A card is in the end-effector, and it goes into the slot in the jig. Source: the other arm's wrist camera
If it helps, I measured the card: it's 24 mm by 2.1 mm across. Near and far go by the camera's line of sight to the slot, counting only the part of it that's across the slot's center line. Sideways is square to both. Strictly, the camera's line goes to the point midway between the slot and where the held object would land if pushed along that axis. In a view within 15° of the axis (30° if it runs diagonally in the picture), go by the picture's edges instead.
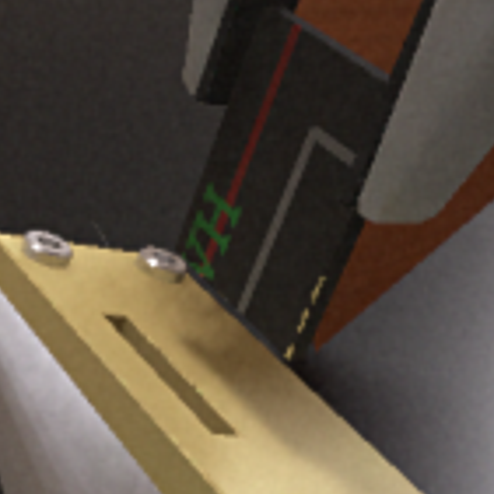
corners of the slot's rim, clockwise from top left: (101, 313), (128, 316), (241, 435), (212, 433)
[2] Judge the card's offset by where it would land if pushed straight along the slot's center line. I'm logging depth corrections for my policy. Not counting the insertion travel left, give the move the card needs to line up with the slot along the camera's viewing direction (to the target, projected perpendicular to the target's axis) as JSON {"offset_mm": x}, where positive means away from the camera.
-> {"offset_mm": -3.3}
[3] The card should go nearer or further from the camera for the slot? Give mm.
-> Nearer, 3.3 mm.
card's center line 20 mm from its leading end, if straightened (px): (315, 148)
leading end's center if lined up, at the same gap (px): (204, 299)
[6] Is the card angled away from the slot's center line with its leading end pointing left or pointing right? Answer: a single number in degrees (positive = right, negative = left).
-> 5
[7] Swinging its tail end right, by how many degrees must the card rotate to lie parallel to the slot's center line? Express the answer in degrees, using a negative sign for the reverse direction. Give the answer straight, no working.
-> 5
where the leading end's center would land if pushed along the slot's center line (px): (197, 372)
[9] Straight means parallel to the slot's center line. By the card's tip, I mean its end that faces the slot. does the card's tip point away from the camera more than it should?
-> yes
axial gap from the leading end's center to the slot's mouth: 0.0101 m
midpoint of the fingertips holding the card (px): (295, 150)
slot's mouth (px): (167, 370)
